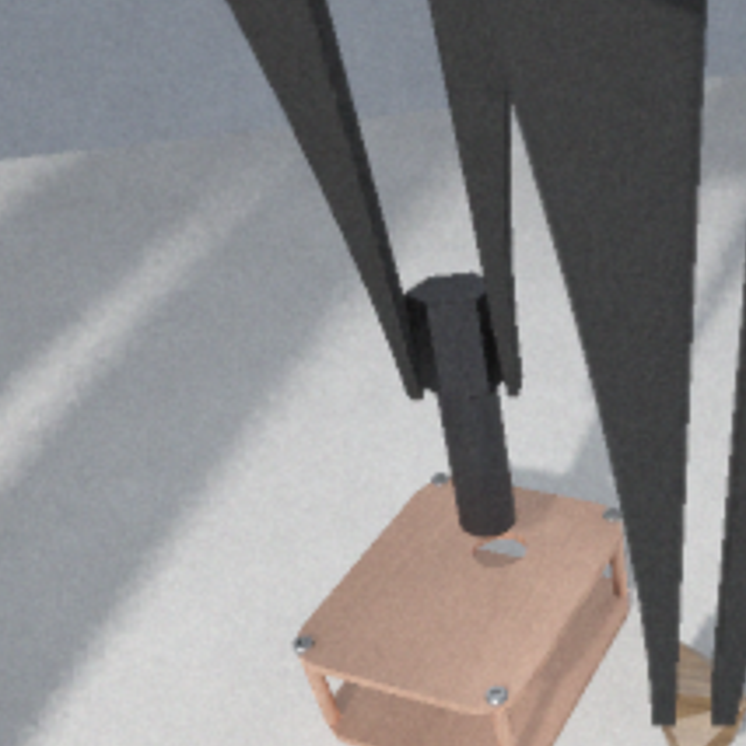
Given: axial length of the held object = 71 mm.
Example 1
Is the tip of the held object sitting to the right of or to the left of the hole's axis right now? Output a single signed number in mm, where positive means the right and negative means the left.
-2
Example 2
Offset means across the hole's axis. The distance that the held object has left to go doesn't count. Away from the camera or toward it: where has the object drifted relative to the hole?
Toward it
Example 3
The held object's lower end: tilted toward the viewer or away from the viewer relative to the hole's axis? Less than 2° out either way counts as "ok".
Toward
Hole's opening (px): (499, 549)
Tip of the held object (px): (489, 526)
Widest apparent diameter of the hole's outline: 56 px
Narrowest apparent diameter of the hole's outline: 35 px
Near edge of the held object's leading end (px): (491, 537)
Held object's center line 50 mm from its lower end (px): (463, 364)
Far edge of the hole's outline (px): (495, 532)
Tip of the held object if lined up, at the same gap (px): (492, 514)
